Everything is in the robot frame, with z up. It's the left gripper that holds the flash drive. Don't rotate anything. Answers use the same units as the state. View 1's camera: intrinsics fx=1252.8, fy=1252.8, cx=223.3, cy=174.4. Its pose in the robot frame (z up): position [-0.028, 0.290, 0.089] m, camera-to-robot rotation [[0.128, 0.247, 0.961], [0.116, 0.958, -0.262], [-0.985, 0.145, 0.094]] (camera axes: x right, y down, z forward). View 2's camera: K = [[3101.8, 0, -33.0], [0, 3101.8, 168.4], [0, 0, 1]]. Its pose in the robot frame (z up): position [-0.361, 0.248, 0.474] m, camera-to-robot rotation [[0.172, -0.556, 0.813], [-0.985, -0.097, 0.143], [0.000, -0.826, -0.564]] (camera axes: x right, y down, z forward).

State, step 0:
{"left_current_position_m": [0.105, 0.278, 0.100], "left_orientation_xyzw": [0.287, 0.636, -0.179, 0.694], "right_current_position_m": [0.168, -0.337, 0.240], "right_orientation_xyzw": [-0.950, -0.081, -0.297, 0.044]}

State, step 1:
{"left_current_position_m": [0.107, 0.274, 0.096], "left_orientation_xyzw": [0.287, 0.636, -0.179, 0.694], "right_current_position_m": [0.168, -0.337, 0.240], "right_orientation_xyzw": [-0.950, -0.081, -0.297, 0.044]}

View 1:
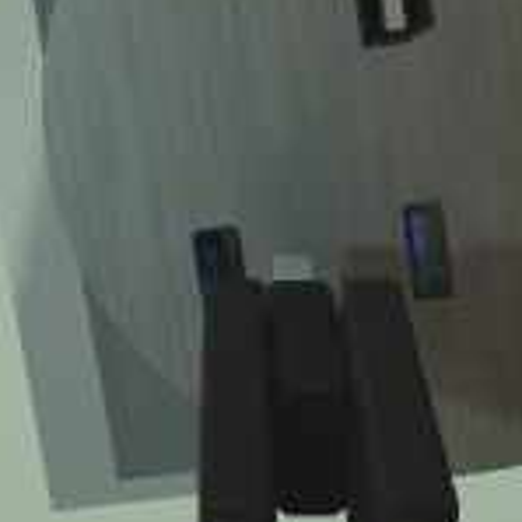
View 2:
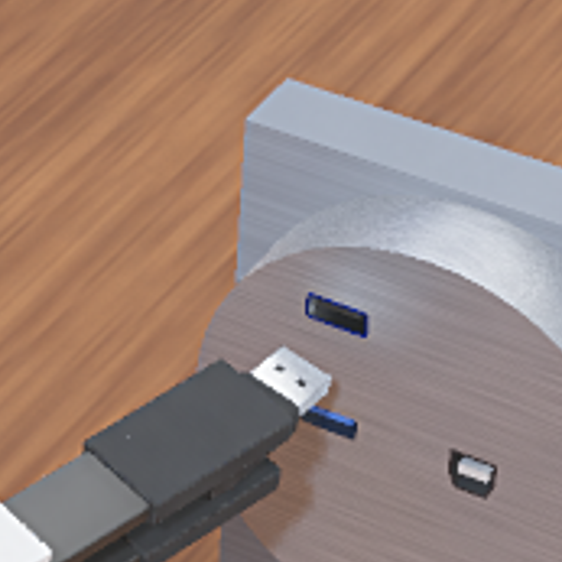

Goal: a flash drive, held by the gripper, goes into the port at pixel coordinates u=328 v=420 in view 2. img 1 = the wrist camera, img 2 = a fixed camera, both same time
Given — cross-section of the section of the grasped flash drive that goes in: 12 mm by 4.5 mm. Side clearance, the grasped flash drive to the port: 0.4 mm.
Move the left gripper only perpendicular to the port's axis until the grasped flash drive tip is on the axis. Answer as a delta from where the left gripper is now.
[-0.001, -0.002, -0.018]
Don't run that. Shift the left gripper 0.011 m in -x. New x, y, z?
[0.096, 0.274, 0.096]
